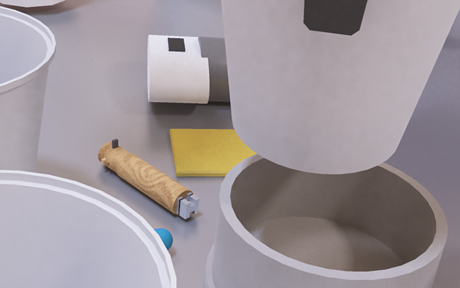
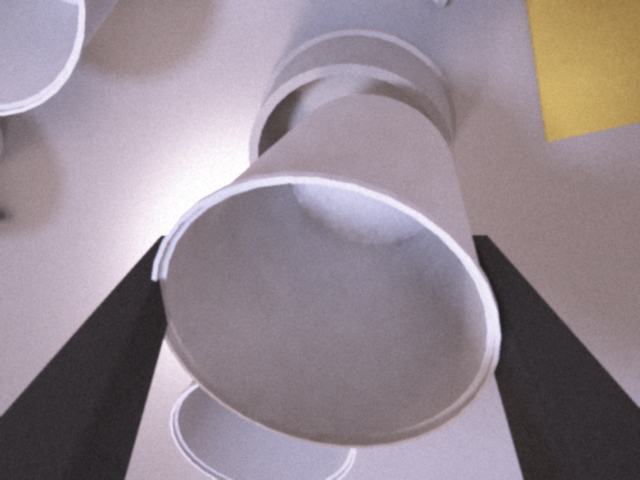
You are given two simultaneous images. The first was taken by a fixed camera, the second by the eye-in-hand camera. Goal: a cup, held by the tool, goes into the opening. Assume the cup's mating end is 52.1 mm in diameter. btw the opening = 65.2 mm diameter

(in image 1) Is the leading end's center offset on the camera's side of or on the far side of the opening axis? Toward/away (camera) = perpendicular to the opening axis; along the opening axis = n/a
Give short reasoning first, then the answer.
Image 1: leading end at (315, 123), opening at (332, 204)
Image 2: leading end at (367, 175), opening at (349, 164)
Let g be the gap along the axis, d the offset away from image 1's camera, and s the offset to the right in image 1
s ≈ -9.8 mm
In image 1 it looks 23.4 mm out along the axis: 0.84 g + 0.55 d + 0.01 s = 23.4
In image 2 it looks 6.1 mm across the axis (right is positive): 0.99 d + 0.1 s = 6.1
Solving: g = 23.3 mm, d = 7.2 mm
=> far side

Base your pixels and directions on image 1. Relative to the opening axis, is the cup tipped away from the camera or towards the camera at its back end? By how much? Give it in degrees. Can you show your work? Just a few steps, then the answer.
Leading end at (315, 123)
20 mm back along its center line: (324, 66)
If it were straight, that would be at (325, 64)
The difference has a component of 2.3 px towards the camera
At about 1.31 px/mm, that's 2.3 / 1.31 = 1.8 mm
Its back end leans asin(1.8 / 20) = 5° that way, so its leading end points away from the camera
=> towards, 5 degrees

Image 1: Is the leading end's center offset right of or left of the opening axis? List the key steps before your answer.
Leading end at (315, 123), opening at (332, 204)
Gap along the axis ≈ 23.5 mm
Pushed straight in, it lands at (304, 186)
Its miss has a component of 30.7 px left
Scale that way ≈ 3.13 px/mm
Offset = 30.7 / 3.13 = 9.8 mm
=> left

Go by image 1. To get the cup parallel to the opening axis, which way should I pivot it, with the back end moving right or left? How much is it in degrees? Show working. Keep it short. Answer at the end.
Leading end at (315, 123)
20 mm back along its center line: (324, 66)
If it were straight, that would be at (325, 64)
The difference has a component of 0.4 px left
At about 3.39 px/mm, that's 0.4 / 3.39 = 0.1 mm
Its back end leans asin(0.1 / 20) = 0° that way
=> 0 degrees

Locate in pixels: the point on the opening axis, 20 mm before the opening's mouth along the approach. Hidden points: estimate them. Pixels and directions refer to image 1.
(343, 149)

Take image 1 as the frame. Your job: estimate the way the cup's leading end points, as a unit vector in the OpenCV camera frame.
[-0.07, 0.82, 0.57]

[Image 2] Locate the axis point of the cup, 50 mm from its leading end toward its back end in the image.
(336, 271)

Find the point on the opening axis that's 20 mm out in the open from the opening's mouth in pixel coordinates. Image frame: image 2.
(344, 194)

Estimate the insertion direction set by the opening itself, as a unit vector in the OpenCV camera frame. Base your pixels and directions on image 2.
[0.12, -0.57, 0.82]

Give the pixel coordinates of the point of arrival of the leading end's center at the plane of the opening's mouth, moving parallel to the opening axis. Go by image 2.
(372, 141)

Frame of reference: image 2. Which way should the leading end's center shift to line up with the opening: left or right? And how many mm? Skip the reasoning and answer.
left, 6.4 mm

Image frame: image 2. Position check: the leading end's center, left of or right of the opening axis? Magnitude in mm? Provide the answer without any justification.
right, 6.4 mm
